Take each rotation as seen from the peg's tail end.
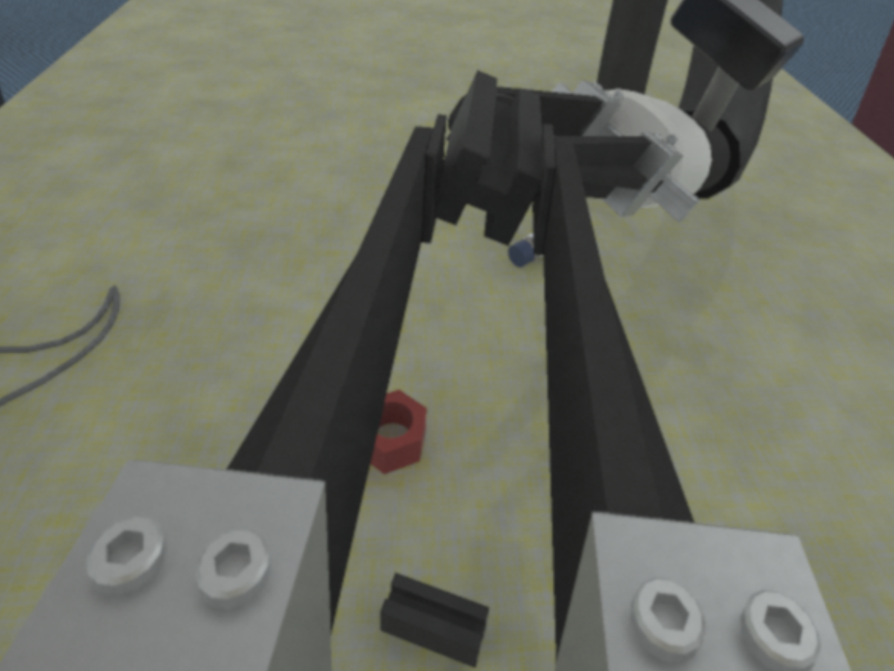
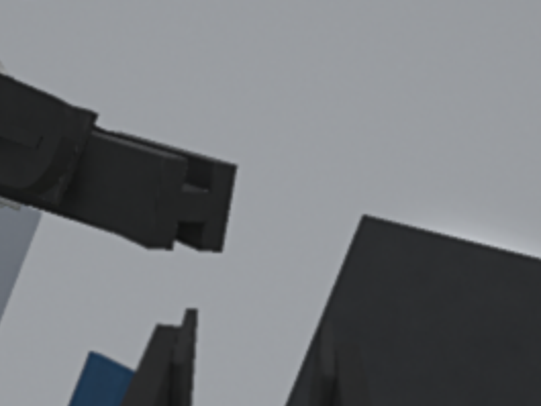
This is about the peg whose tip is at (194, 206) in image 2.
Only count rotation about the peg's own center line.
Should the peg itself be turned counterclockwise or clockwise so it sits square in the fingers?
Counterclockwise
